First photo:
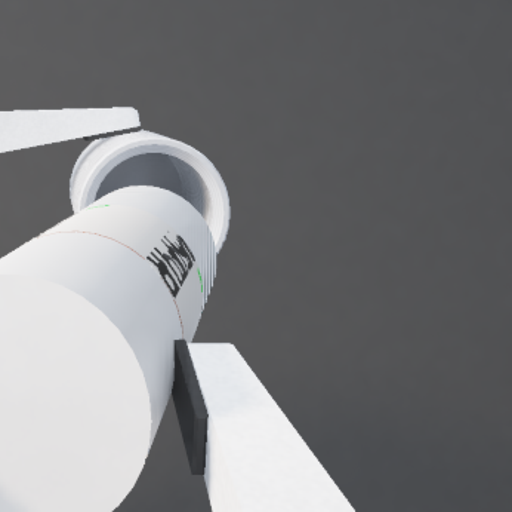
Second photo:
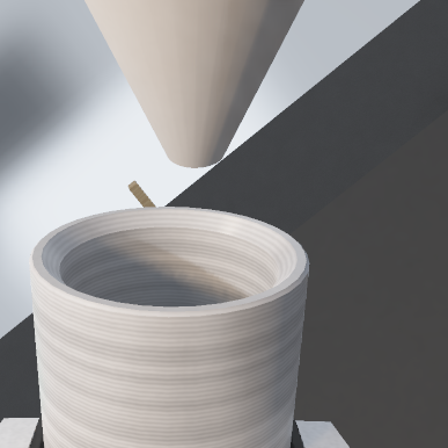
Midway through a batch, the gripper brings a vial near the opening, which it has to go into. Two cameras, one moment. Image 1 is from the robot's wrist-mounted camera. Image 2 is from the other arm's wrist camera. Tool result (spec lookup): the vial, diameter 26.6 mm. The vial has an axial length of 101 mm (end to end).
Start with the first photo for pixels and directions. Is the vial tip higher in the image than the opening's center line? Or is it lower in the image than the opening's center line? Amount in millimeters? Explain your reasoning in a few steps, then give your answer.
Leading end at [161, 235], opening at [154, 213]
Gap along the axis ≈ 12.3 mm
Pushed straight in, it lands at [154, 226]
Its miss has a component of 13.0 px down in the image
Scale that way ≈ 4.44 px/mm
Offset = 13.0 / 4.44 = 2.9 mm
Answer: Lower, 2.9 mm

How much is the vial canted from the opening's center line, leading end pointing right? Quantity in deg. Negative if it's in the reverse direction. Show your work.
Leading end at [161, 235]
50 mm back along its center line: [115, 290]
If it were straight, that would be at [208, 289]
The difference has a component of 90.6 px left
At about 6.53 px/mm, that's 90.6 / 6.53 = 13.9 mm
Its back end leans asin(13.9 / 50) = 16° that way, so its leading end points right
Answer: 16

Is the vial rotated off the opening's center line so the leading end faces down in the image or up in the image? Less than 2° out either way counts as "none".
none

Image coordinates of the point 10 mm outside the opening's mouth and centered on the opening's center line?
[160, 220]

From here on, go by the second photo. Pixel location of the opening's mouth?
[169, 249]

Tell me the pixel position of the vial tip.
[195, 152]

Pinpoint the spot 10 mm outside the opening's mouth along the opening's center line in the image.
[170, 170]

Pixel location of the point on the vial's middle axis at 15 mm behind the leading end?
[194, 21]

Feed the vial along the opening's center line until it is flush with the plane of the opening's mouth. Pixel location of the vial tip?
[192, 251]

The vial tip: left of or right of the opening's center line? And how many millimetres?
Right, 2.9 mm

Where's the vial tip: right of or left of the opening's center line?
Right
